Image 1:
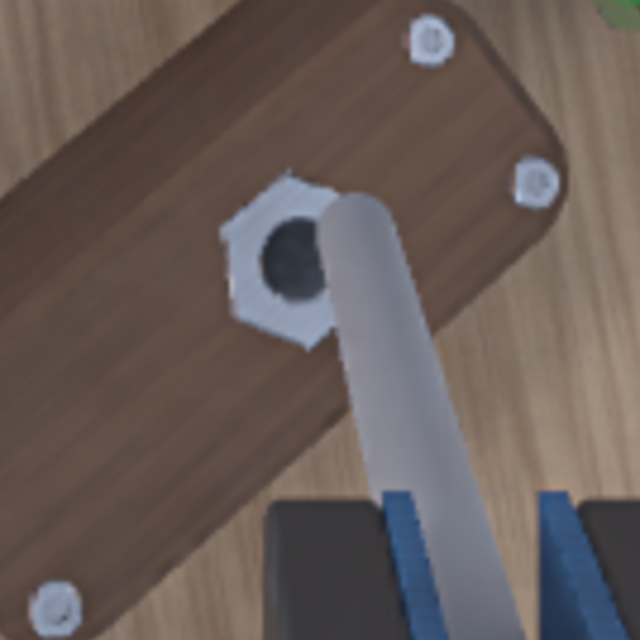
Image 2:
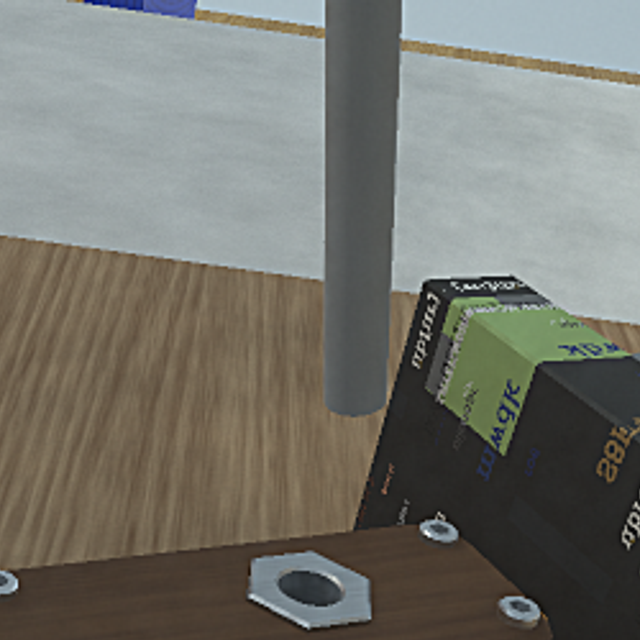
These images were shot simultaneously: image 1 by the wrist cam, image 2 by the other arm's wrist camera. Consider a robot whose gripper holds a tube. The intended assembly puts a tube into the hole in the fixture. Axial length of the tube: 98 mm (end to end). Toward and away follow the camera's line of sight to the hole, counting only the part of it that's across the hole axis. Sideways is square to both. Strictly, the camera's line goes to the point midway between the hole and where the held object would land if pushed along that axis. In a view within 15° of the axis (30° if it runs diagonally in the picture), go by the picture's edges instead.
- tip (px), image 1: (355, 232)
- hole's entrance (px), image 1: (300, 260)
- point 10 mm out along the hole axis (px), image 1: (327, 277)
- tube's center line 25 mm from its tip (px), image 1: (383, 337)
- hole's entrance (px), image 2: (310, 585)
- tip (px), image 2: (355, 399)
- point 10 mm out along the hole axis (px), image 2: (329, 514)
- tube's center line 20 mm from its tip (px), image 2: (358, 234)
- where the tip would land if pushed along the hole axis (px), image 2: (312, 561)
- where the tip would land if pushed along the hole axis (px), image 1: (292, 200)

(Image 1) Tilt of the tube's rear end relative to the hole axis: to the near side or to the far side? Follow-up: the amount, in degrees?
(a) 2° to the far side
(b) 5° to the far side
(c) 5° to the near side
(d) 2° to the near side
c

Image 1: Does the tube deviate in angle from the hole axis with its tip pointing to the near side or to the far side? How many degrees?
5° to the far side

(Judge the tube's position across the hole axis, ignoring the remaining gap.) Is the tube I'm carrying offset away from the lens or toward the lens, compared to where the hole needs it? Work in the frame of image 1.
It's offset toward the lens.

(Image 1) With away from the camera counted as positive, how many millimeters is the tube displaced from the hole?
-3.2 mm

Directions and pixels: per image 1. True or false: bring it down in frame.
True

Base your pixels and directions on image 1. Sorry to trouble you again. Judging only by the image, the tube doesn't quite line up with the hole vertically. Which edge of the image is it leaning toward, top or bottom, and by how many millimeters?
Top, 4.5 mm

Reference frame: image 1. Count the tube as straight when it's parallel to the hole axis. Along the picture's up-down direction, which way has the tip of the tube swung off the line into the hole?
Upward
